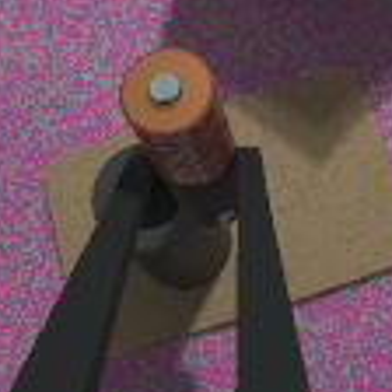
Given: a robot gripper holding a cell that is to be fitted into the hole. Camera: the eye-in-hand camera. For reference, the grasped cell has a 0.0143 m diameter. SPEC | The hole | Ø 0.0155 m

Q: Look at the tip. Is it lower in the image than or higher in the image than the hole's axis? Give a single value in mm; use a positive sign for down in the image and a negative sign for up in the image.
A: 2.1
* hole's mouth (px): [147, 195]
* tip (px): [215, 193]
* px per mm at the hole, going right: 4.6
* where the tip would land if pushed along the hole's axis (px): [219, 202]
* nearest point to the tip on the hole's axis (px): [140, 185]
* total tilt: 0°
